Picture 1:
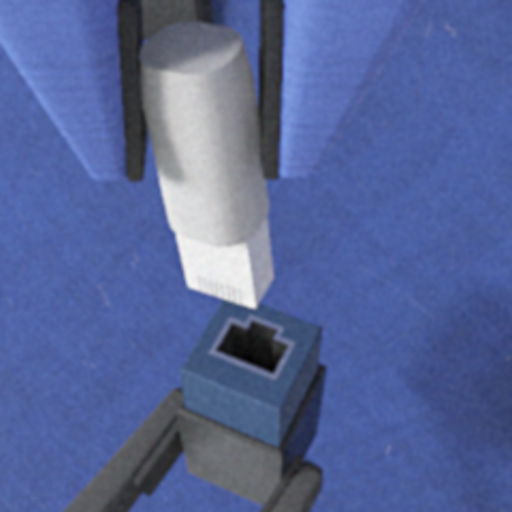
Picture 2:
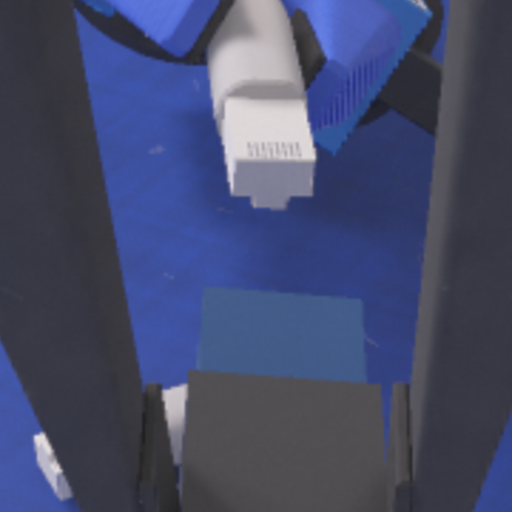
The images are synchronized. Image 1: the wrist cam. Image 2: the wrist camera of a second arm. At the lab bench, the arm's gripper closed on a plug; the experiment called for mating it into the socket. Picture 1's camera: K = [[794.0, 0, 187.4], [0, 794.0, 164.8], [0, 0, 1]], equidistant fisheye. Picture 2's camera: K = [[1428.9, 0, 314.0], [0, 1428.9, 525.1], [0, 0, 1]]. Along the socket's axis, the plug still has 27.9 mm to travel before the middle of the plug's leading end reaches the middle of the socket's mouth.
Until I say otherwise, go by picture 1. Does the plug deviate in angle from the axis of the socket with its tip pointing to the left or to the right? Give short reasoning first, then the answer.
Tip at (231, 283)
30 mm back along its center line: (205, 134)
If it were straight, that would be at (223, 146)
The difference has a component of 17.7 px to the left
At about 7.73 px/mm, that's 17.7 / 7.73 = 2.3 mm
Its back end leans asin(2.3 / 30) = 4° that way, so its tip points to the right
Answer: Right
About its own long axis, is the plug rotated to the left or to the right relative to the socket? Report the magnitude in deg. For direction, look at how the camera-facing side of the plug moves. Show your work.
Across its tip, its midline runs from (199, 272) to (264, 293)
Matched to the socket, that would run from (198, 273) to (264, 293)
So it's rolled about 0°
Answer: 0 deg
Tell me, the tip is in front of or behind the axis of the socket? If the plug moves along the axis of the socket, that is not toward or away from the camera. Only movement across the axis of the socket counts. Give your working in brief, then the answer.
Picture 1: tip at (231, 283), socket at (252, 348)
Picture 2: tip at (273, 178), socket at (274, 345)
Let g be the gap along the axis, d the offset away from picture 1's camera, and s the offset to the right in picture 1
s ≈ -3.2 mm
In picture 1 it looks 10.2 mm out along the axis: 0.51 g + 0.86 d + 0.02 s = 10.2
In picture 2 it looks 23.7 mm out along the axis: 0.71 g - 0.59 d - 0.39 s = 23.7
Solving: g = 27.8 mm, d = -4.6 mm
Answer: In front
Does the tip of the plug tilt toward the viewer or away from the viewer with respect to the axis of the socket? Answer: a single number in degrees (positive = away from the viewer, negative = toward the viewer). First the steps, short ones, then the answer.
If it were straight, the plug would be seen about 36° from end-on
It's seen about 41° from end-on
Its back end leans 41 - 36 = 5° away from the viewer, so its tip points toward the viewer
Answer: -5
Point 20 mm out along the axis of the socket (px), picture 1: (251, 287)
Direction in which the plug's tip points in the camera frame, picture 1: [0.15, 0.75, 0.65]
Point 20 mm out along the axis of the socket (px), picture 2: (274, 245)
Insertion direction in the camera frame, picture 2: [0.02, 0.79, -0.61]
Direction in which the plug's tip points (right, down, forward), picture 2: [0.13, 0.77, -0.63]
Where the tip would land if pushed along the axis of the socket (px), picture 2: (274, 314)
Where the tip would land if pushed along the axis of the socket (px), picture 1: (235, 369)
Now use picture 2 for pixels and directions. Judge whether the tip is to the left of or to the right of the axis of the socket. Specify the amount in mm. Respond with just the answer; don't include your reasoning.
Left, 0.1 mm
